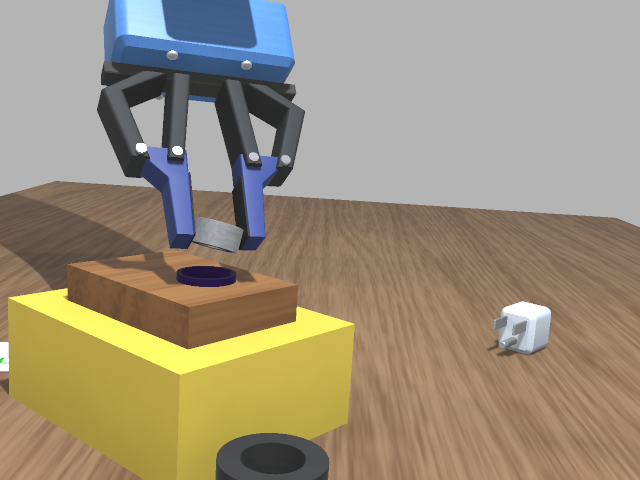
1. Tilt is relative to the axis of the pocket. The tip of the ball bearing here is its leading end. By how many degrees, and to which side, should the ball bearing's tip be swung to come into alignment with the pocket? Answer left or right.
13 degrees, right

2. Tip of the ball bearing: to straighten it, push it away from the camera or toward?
Away

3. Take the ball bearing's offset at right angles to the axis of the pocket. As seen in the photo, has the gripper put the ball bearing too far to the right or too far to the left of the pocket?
It has put it too far to the right.

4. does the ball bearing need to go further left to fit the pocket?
yes

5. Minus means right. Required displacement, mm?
2.1 mm

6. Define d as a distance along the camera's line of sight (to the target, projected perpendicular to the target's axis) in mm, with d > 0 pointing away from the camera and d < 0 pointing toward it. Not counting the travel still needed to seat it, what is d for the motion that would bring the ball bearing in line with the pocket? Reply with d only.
5.3

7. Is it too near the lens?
Yes
